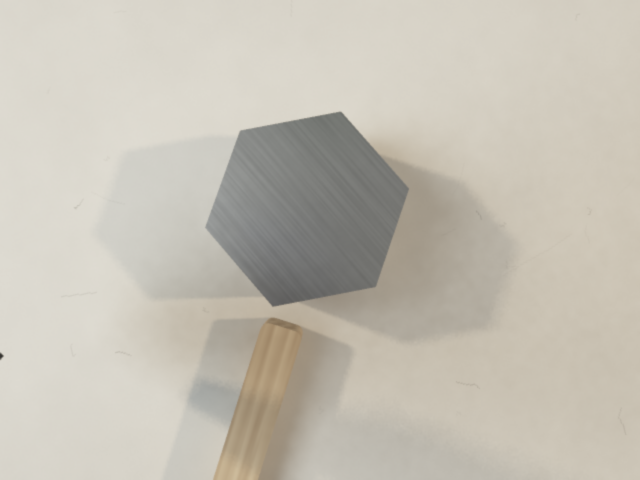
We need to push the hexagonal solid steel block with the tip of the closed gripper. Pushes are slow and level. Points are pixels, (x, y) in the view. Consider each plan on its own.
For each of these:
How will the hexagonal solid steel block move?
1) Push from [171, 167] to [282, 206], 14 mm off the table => It slides along with almost no turn.
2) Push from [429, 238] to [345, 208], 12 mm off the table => It slides, and turns counterclockwise by about 15° (seen from above).
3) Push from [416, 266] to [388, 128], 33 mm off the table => It slides, and turns counterclockwise by about 20° (seen from above).
